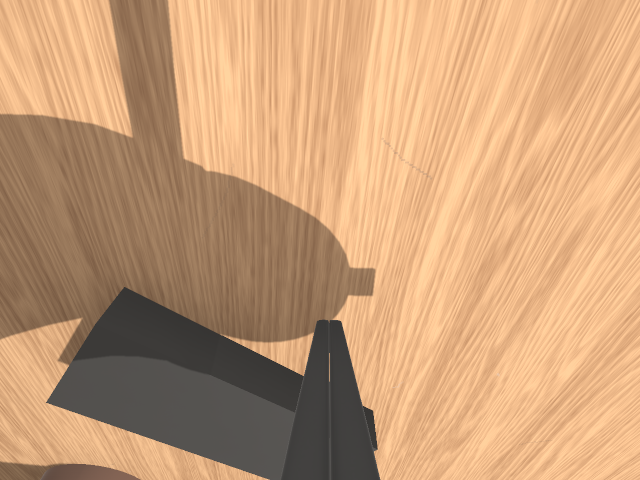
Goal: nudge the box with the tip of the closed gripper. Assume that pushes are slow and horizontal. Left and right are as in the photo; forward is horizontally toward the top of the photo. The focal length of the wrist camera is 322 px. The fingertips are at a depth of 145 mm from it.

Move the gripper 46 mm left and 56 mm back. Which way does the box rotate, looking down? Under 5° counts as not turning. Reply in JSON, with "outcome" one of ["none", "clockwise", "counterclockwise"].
{"outcome": "none"}

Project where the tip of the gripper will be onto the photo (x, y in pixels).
(243, 395)

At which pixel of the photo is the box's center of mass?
(227, 407)

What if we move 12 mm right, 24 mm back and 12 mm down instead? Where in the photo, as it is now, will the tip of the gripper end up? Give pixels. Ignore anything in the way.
(350, 341)

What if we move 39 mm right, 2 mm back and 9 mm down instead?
(410, 315)

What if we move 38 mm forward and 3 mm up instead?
(330, 264)
